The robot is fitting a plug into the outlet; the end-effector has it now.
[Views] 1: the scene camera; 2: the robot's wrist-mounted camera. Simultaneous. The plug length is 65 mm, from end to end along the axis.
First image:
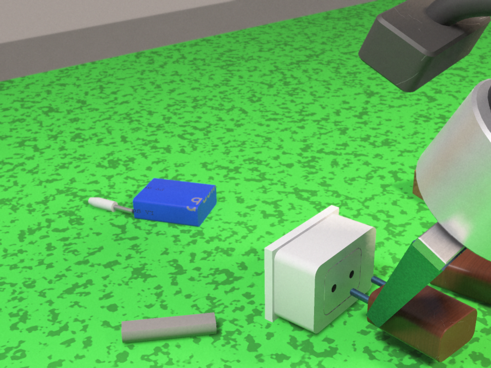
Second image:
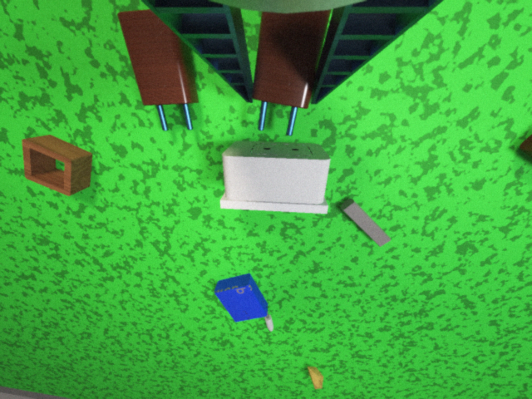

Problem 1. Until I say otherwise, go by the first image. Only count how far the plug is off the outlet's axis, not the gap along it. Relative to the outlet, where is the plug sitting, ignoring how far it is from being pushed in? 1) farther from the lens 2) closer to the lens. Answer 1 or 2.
1
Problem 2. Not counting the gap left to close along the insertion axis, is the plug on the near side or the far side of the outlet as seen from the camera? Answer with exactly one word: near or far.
far
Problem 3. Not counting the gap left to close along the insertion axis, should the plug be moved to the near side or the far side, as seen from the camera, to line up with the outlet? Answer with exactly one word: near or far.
near
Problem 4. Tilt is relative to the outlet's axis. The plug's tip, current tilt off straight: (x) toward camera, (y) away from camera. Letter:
y
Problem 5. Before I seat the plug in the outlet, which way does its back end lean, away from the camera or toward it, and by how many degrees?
Toward the camera, by 6 degrees.
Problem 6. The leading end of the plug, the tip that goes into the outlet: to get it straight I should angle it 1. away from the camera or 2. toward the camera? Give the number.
2
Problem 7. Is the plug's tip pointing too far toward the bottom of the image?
No
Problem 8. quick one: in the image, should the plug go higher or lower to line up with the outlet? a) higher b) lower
b
